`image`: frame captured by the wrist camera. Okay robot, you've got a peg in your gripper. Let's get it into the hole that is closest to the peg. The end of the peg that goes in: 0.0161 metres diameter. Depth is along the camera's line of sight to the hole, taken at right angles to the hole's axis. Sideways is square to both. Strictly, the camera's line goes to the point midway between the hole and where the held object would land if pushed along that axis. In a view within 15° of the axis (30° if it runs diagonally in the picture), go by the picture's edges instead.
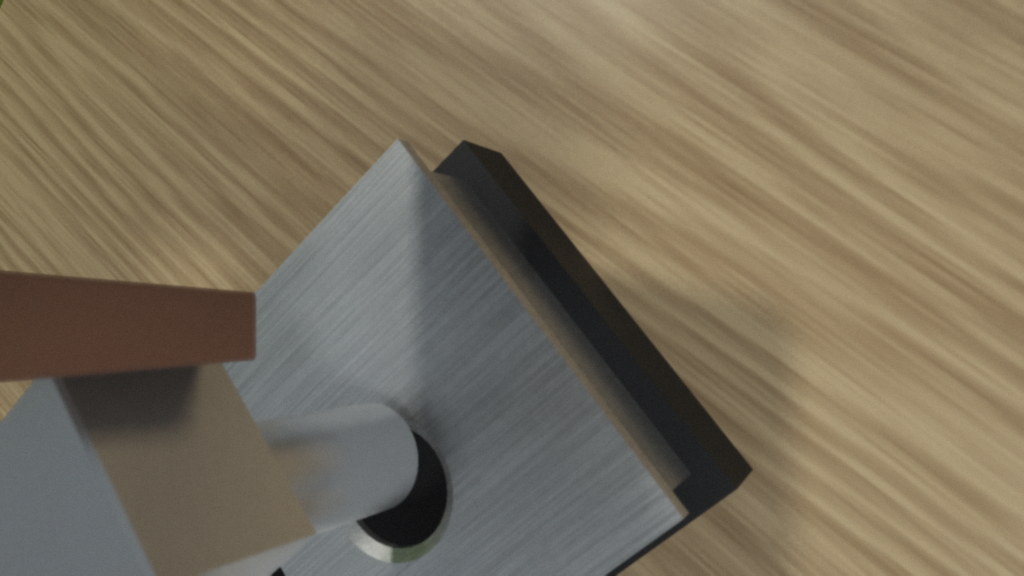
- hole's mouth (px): x=388, y=488
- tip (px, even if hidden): x=382, y=454
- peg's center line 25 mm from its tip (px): x=260, y=484
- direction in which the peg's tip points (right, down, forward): [0.47, 0.03, 0.88]
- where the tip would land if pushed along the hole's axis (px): x=393, y=451
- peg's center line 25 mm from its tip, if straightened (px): x=267, y=490
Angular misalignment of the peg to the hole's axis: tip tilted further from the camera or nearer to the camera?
nearer
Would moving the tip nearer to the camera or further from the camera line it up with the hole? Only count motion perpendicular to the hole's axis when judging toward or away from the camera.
further
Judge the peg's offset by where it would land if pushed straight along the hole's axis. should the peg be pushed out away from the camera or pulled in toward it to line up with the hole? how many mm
pushed out away from the camera, 3 mm
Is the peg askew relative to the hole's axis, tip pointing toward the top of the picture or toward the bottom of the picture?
down
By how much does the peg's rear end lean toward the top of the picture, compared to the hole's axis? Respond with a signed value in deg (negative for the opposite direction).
2.3
